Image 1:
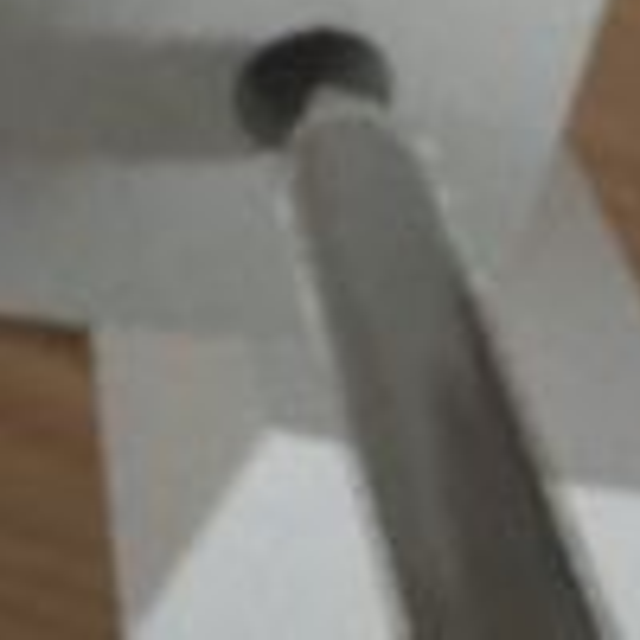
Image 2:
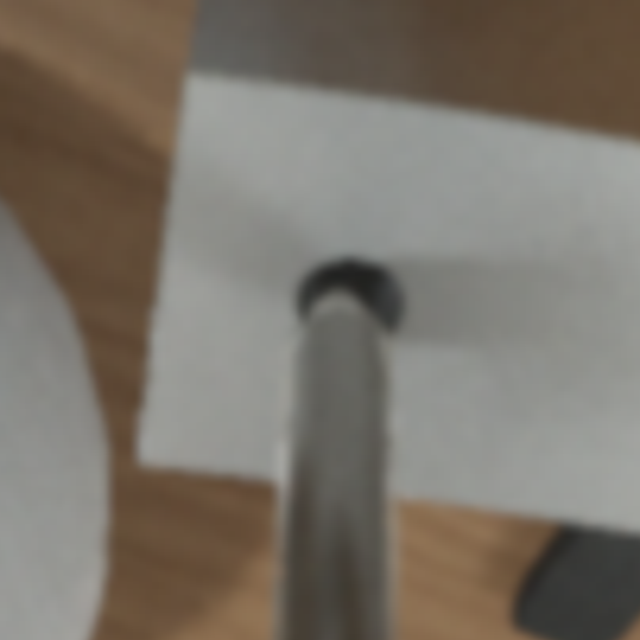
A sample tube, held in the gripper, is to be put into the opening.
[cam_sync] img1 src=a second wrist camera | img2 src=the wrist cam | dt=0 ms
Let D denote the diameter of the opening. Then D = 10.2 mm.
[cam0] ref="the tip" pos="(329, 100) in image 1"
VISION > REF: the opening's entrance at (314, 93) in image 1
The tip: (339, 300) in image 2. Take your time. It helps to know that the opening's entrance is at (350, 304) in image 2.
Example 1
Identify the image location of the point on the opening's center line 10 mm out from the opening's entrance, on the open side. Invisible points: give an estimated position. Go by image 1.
(340, 182)
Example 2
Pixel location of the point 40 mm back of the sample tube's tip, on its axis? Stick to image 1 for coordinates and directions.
(472, 538)
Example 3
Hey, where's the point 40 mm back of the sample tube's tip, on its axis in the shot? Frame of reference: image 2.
(336, 588)
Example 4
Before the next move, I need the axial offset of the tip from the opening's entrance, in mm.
0 mm
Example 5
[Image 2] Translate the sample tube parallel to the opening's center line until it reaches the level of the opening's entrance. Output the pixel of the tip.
(339, 299)
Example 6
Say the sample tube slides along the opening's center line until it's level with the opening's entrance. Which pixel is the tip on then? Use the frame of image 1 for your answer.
(329, 99)
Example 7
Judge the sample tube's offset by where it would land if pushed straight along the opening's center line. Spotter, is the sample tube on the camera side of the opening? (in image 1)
No
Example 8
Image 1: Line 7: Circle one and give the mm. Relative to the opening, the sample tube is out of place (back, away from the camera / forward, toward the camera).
Back, away from the camera, 1 mm
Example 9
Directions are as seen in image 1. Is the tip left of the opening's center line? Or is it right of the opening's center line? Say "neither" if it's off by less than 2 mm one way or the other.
neither
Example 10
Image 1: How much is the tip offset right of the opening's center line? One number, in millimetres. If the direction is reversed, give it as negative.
+1
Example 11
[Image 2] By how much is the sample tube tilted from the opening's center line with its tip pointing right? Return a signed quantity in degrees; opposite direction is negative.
0
